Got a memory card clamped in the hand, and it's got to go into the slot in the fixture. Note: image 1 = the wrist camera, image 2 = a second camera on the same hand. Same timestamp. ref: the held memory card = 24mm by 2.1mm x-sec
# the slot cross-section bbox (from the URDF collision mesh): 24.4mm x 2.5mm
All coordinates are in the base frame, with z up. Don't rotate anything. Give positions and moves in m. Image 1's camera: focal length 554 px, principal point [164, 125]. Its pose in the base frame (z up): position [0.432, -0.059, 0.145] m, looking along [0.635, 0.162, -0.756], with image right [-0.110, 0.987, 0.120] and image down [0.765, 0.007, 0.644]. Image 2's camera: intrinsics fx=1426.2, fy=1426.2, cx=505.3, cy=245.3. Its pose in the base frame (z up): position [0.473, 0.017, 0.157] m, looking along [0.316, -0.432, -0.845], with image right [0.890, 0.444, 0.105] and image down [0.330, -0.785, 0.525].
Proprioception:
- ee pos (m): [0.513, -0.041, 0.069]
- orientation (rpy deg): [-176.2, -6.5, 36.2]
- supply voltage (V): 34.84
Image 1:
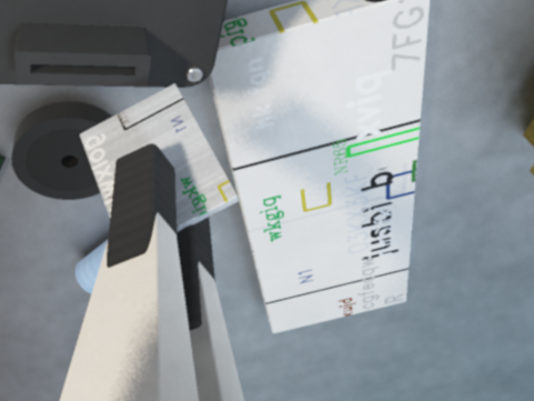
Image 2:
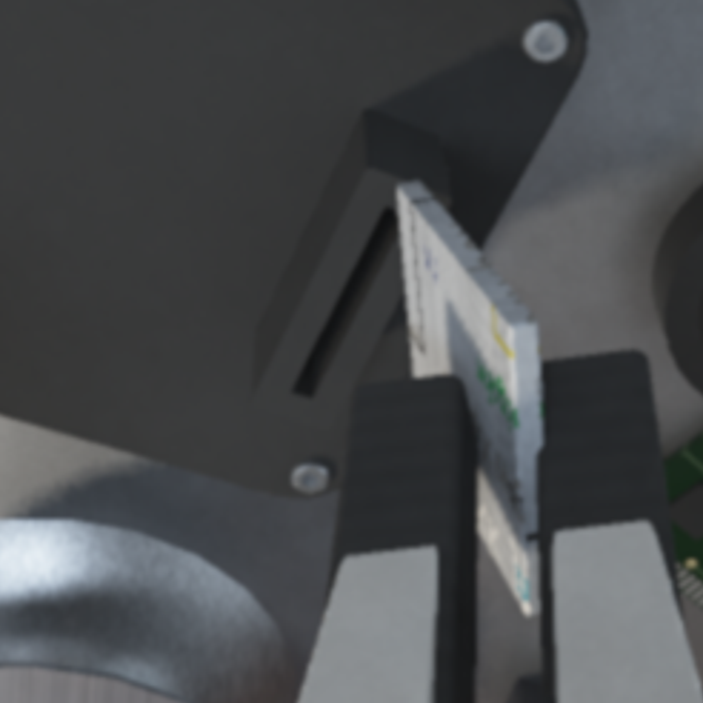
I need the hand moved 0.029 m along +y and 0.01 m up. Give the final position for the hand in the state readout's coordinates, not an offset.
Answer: [0.513, -0.012, 0.079]
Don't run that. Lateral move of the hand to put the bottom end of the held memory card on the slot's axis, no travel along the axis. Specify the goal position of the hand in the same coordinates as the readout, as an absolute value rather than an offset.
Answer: [0.510, -0.051, 0.069]
